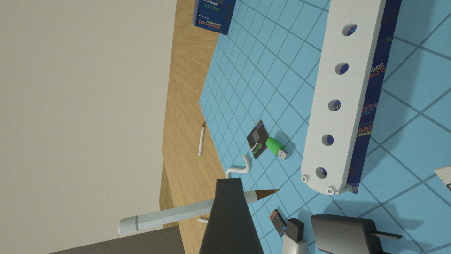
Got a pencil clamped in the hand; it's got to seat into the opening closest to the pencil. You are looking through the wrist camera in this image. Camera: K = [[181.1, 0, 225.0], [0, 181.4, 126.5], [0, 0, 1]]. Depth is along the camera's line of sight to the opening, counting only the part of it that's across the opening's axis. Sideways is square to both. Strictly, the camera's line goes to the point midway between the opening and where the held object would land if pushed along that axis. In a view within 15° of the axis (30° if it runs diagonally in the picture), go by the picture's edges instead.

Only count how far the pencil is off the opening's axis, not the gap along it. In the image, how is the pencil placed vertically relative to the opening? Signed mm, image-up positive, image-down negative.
-4.4 mm
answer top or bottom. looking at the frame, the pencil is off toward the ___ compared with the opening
bottom
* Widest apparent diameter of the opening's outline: 13 px
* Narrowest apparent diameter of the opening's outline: 10 px
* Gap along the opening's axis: 44.5 mm
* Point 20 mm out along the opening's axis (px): [305, 176]
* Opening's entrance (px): [321, 173]
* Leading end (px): [280, 189]
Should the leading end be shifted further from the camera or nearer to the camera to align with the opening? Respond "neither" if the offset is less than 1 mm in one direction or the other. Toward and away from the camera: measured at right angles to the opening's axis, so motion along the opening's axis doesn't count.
Nearer
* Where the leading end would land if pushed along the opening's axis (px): [318, 179]
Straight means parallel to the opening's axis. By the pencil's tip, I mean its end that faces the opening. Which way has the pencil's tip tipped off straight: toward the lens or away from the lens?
Toward the lens, by 20°.
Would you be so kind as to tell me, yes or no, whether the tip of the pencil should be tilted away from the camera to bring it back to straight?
Yes
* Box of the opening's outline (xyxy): [315, 167, 326, 179]
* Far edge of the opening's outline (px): [315, 174]
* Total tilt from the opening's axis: 20°
